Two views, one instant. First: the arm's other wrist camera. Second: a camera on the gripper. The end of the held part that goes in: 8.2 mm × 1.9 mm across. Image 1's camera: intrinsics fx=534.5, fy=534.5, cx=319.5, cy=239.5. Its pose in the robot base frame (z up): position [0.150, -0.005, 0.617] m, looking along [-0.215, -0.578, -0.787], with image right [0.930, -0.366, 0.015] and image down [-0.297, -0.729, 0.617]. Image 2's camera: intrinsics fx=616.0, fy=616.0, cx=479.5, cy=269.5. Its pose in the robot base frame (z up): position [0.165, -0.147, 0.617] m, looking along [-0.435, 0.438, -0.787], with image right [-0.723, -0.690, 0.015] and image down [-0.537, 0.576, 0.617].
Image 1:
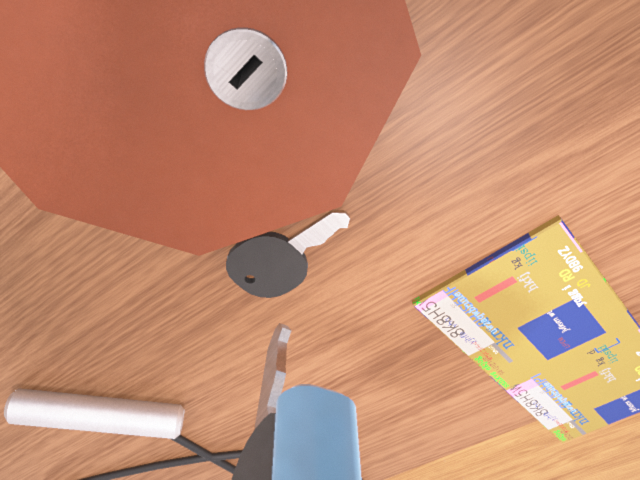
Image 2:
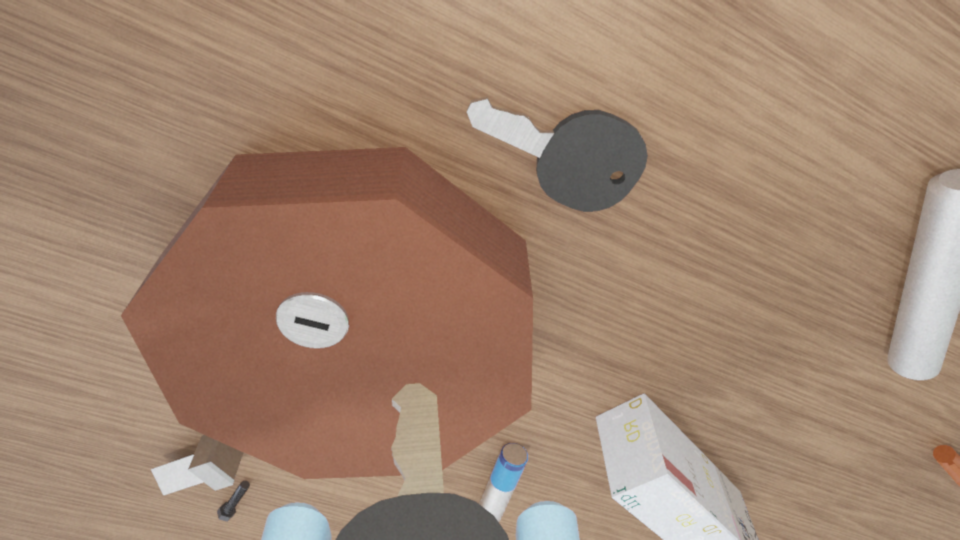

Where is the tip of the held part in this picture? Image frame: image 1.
[281, 327]
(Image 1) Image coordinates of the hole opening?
[245, 72]
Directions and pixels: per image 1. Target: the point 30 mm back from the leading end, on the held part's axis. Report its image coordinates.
[259, 473]
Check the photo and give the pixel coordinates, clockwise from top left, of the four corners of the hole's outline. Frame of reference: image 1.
[253, 53], [263, 62], [237, 90], [228, 82]
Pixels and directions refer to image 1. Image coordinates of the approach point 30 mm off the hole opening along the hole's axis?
[229, 134]
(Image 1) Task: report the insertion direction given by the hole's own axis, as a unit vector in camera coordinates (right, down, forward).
[-0.01, -0.62, 0.79]
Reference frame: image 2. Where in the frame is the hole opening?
[311, 323]
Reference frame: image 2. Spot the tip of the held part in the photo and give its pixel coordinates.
[413, 387]
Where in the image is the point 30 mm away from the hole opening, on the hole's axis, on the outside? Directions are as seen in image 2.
[284, 417]
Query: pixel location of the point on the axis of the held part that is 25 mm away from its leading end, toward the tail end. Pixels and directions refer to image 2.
[418, 518]
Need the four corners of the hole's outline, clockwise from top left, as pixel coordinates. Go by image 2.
[295, 315], [330, 324], [328, 331], [293, 323]
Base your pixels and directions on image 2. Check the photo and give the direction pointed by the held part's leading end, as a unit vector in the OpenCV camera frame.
[-0.11, -0.65, 0.76]
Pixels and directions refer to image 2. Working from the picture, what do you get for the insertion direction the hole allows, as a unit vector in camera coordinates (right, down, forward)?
[-0.01, -0.62, 0.79]
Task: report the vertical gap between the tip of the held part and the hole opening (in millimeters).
41.9 mm
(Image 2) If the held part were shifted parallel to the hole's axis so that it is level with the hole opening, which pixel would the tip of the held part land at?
[425, 250]
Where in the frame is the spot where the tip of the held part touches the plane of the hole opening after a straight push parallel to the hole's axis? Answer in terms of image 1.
[287, 210]
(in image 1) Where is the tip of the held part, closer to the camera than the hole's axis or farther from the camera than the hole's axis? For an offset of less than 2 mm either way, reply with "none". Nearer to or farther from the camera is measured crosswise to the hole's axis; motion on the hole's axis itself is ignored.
farther
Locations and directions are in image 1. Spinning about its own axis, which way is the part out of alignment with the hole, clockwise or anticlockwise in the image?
It's out anticlockwise.
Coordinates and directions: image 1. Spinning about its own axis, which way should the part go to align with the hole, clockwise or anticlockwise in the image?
It should go clockwise.
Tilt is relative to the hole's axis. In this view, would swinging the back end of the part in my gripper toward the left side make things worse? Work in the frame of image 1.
Yes
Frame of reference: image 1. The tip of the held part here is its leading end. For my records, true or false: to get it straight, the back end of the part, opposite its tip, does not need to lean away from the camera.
True
